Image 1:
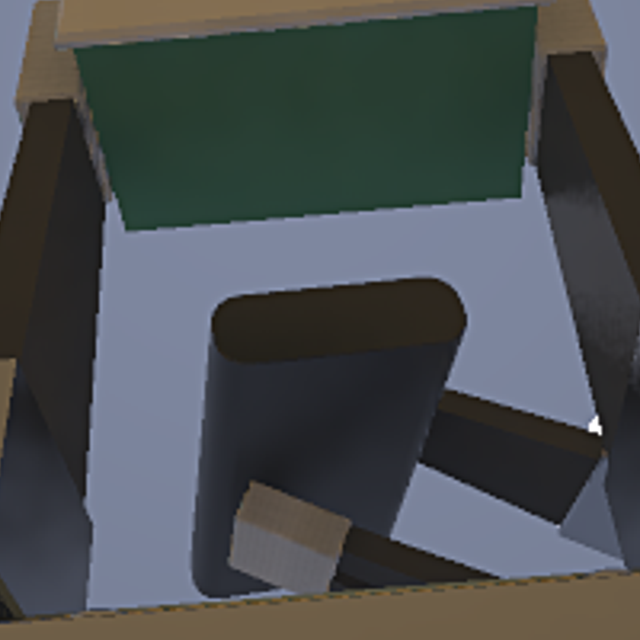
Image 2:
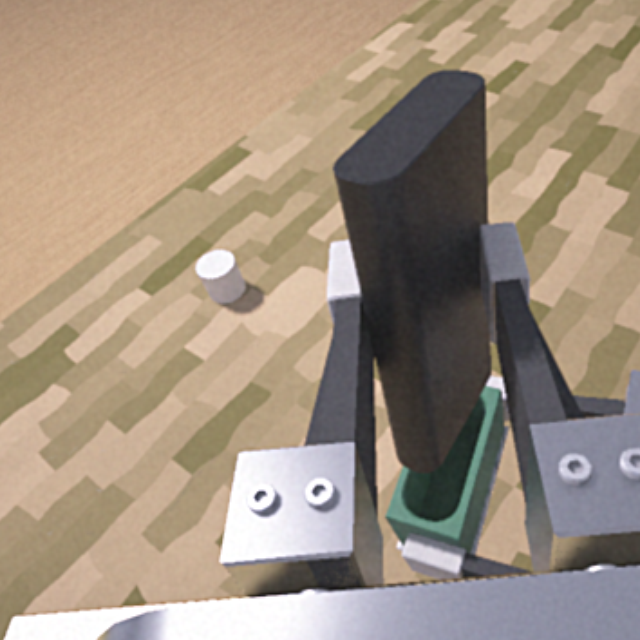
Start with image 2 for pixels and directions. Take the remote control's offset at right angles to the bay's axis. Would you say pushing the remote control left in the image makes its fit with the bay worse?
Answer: No
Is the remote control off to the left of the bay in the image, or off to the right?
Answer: It's off to the right.
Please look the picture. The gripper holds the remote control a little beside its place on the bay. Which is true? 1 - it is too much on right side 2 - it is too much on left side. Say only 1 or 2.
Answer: 1
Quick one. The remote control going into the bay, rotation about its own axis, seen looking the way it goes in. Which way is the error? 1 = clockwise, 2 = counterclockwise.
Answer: 1
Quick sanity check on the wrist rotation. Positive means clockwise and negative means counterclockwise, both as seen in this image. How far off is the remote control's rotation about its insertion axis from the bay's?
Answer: 8.7°
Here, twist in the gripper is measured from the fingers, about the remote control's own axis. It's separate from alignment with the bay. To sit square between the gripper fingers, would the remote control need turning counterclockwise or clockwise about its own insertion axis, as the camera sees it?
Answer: Counterclockwise
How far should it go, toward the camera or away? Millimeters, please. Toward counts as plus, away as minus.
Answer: -3 mm
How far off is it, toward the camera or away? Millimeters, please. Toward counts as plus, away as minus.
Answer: +3 mm
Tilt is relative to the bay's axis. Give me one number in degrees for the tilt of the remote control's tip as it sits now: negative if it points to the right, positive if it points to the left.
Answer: +4.4°
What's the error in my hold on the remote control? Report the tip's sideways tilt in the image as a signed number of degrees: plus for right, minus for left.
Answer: -4.4°
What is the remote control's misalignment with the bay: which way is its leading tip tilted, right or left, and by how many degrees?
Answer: Left, 4.4 degrees
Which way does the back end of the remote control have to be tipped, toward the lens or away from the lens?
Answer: Toward the lens
